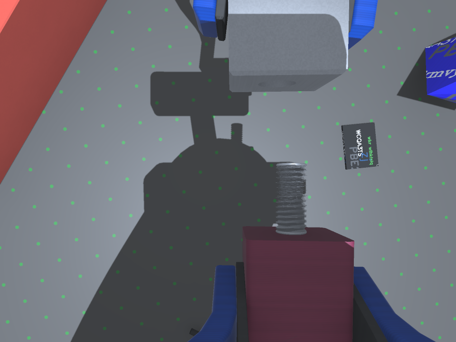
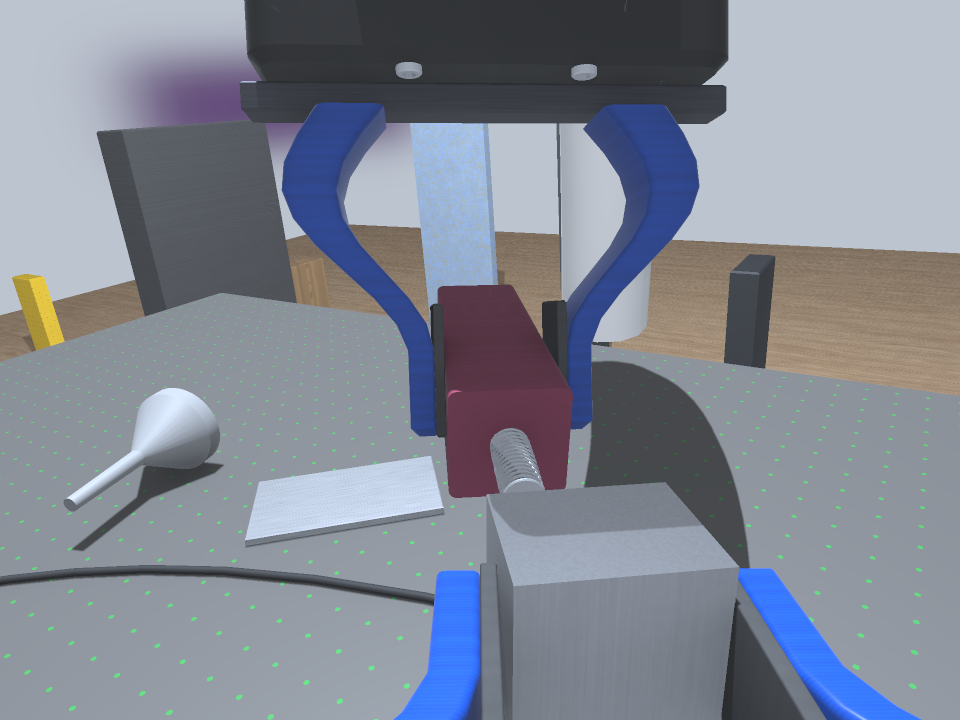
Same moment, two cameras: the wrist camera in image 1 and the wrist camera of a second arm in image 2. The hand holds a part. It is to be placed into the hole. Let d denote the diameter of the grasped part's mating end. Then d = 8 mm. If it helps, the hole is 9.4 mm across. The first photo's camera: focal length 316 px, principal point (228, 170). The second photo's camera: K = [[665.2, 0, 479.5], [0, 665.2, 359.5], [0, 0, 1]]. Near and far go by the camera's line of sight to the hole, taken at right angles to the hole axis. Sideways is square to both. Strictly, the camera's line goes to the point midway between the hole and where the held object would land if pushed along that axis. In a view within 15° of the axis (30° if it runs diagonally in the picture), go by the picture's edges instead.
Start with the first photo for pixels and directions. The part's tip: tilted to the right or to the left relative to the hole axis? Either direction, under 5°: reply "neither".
neither
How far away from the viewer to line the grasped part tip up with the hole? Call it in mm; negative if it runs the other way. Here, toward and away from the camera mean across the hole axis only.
-2
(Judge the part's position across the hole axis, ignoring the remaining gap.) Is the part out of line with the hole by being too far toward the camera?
No
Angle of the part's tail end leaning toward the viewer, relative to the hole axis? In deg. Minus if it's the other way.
8
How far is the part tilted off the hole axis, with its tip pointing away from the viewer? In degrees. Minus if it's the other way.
8
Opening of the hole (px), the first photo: (276, 83)
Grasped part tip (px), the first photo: (291, 163)
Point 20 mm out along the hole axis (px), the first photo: (276, 164)
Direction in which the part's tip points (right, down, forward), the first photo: [0.02, -1.00, 0.05]
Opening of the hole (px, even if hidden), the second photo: (578, 556)
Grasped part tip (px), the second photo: (524, 498)
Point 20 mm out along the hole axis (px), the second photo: (546, 491)
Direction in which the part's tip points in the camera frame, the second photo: [0.10, 0.41, -0.91]
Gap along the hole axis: 20 mm
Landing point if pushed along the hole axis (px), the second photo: (551, 565)
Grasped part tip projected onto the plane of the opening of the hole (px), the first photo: (291, 84)
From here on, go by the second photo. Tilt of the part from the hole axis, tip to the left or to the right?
Left
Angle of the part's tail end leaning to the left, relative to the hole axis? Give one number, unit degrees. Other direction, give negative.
-4
